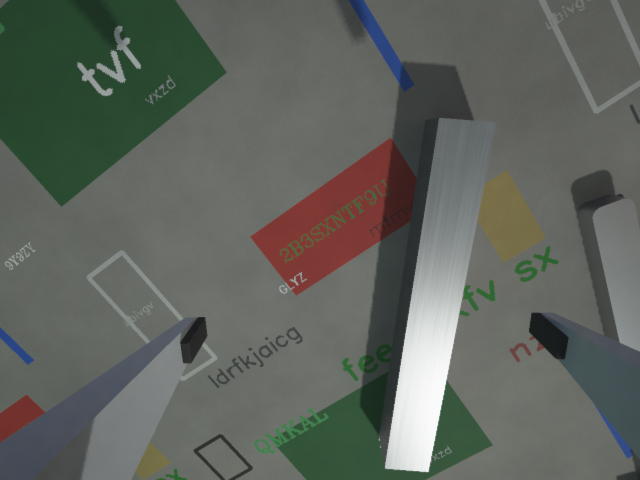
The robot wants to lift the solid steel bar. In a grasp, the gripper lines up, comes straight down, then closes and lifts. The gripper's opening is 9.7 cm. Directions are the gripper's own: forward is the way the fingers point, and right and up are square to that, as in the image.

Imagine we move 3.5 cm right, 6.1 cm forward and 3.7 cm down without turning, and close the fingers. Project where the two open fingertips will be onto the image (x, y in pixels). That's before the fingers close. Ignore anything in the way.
(326, 330) and (527, 327)

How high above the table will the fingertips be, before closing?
2.7 cm

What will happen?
The fingers miss it, and close on air.

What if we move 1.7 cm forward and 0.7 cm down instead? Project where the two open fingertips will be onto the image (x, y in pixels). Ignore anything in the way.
(223, 320) and (501, 316)
